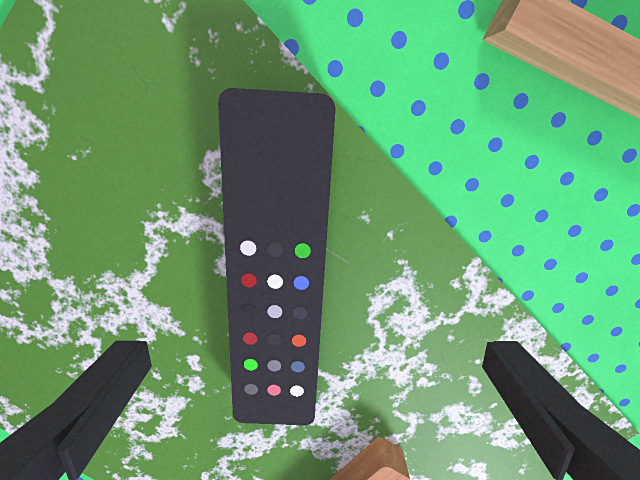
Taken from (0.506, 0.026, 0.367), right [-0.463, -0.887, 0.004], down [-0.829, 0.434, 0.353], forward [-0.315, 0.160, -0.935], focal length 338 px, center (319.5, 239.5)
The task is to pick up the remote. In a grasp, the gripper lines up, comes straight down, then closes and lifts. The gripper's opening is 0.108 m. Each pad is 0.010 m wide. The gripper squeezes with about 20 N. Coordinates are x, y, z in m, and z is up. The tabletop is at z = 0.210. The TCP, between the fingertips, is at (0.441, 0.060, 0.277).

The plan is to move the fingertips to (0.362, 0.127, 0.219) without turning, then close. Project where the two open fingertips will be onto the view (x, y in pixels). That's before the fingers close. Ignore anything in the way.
(188, 428) and (371, 428)

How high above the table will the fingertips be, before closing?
0.009 m

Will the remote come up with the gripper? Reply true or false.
false
